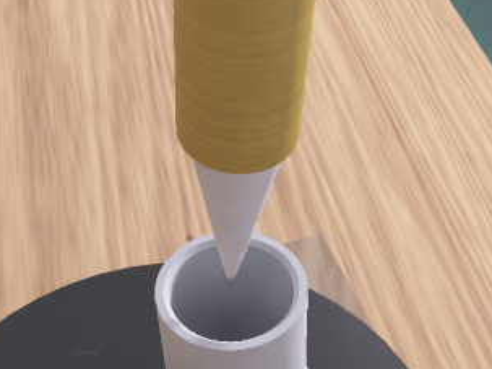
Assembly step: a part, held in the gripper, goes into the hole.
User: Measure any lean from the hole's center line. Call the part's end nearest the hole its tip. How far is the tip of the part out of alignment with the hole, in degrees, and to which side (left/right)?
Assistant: 3.6 degrees, left

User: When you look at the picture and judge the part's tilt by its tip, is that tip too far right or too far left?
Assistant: The tip is too far left.

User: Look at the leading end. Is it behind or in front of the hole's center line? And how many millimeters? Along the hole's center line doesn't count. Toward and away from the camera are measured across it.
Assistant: Behind, 1.2 mm

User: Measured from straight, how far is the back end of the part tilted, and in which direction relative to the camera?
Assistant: 4.3°, toward the camera
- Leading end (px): (230,274)
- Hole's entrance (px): (231,287)
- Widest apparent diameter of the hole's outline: 125 px
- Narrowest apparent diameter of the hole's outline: 97 px
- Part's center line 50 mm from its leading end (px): (242,28)
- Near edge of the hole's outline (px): (234,338)
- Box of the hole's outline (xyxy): [168, 240, 294, 338]
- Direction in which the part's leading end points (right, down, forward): [-0.07, 0.60, 0.79]
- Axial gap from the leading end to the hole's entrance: 1.9 mm
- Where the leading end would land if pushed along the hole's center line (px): (231,281)
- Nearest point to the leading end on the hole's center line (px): (230,280)
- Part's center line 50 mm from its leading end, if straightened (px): (214,9)
